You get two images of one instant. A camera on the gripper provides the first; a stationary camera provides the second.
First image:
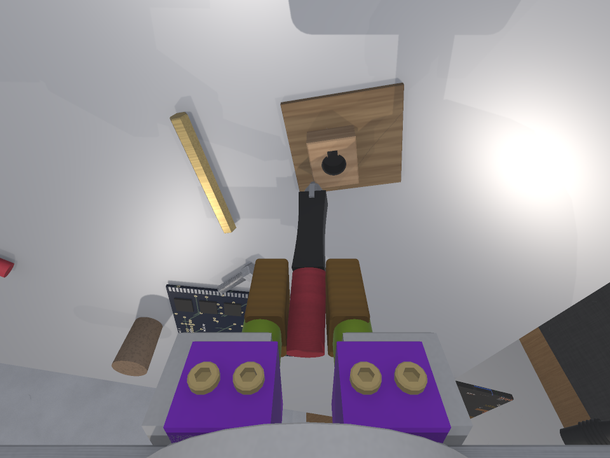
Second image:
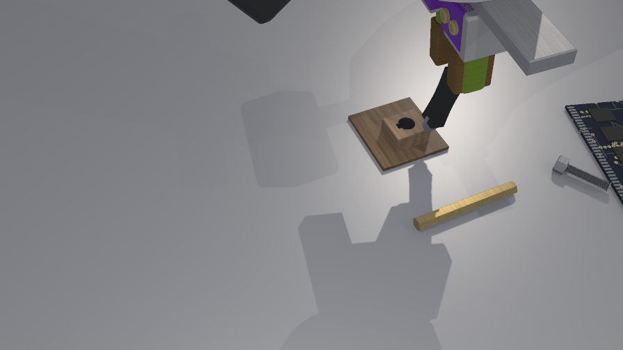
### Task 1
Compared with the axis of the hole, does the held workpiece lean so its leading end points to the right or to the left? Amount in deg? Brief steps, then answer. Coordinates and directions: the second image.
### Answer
Leading end at [428, 128]
20 mm back along its center line: [443, 99]
If it were straight, that would be at [434, 99]
The difference has a component of 8.6 px to the right
At about 2.16 px/mm, that's 8.6 / 2.16 = 4.0 mm
Its back end leans asin(4.0 / 20) = 12° that way, so its leading end points to the left
=> 12° left
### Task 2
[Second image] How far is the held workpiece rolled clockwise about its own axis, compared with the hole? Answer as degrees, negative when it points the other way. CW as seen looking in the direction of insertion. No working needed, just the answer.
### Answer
+2
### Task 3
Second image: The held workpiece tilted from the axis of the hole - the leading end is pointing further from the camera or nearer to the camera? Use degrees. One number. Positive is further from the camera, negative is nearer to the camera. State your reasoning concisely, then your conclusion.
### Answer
If it were straight, the held workpiece would be seen about 46° from end-on
It's seen about 51° from end-on
Its back end leans 51 - 46 = 5° further from the camera, so its leading end points nearer to the camera
=> -5
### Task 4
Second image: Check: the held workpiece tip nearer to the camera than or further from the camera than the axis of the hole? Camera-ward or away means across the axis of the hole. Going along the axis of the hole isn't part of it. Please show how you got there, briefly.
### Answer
The second image: leading end at [428, 128], hole at [406, 123]
The first image: leading end at [314, 186], hole at [333, 164]
Let g be the gap along the axis, d the offset away from the second image's camera, and s the offset to the right in the second image
s ≈ 11.1 mm
In the second image it looks -1.0 mm out along the axis: 0.72 g + 0.7 d - 0.02 s = -1.0
In the first image it looks -7.8 mm across the axis (right is positive): 0.82 d - 0.58 s = -7.8
Solving: g = 0.5 mm, d = -1.7 mm
=> Nearer
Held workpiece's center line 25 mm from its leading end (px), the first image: [311, 243]
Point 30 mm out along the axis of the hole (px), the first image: [338, 219]
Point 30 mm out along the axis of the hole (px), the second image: [414, 77]
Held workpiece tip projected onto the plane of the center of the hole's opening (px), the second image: [428, 129]
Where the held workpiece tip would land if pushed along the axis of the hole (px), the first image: [314, 186]
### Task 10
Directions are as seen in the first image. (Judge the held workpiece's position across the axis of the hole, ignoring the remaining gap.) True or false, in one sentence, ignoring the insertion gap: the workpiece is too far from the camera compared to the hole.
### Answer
True, it is too far from the camera.
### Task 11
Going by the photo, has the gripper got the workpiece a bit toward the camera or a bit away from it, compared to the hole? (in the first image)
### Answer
A bit away from the camera, 8.5 mm.
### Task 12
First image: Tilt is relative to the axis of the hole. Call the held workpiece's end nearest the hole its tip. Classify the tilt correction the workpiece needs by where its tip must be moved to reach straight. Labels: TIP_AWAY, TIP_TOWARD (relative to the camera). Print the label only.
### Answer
TIP_AWAY
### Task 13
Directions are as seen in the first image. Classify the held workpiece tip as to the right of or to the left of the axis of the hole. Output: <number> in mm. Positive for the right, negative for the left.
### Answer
-7.3
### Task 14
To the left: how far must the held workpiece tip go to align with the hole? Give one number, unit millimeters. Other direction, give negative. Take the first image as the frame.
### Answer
-7.3
